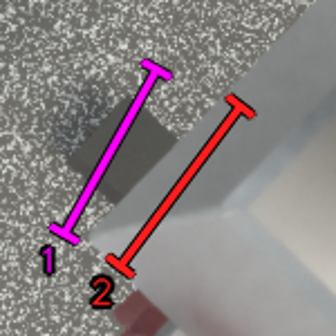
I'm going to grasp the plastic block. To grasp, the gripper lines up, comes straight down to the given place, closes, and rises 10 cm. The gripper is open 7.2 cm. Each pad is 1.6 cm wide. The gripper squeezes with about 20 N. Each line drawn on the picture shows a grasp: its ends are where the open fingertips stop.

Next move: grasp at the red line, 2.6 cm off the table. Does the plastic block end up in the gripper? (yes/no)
no
